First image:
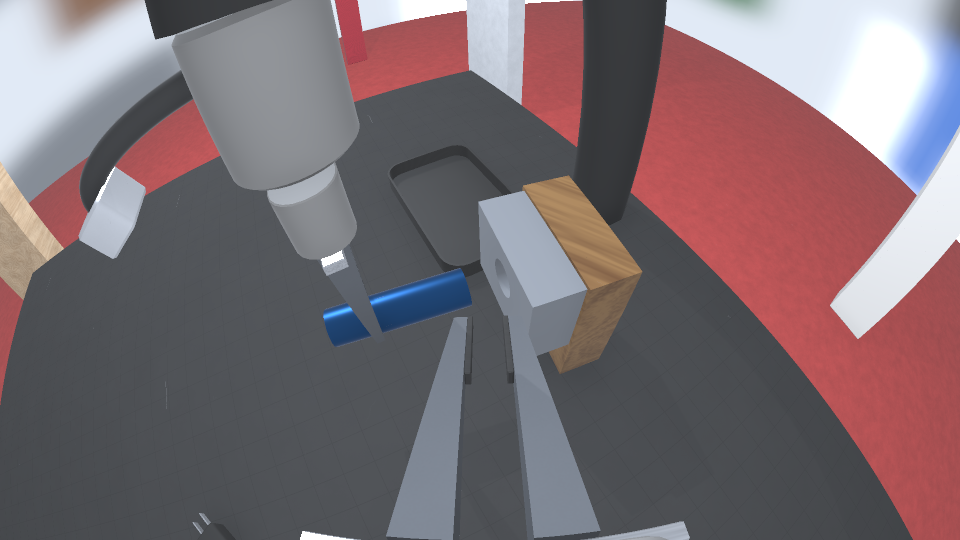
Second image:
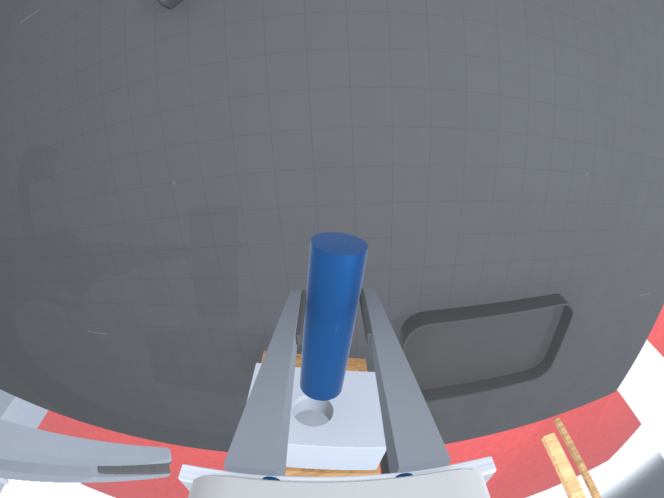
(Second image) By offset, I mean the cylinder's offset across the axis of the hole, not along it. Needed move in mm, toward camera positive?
2.8 mm
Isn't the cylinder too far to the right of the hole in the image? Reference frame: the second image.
Yes
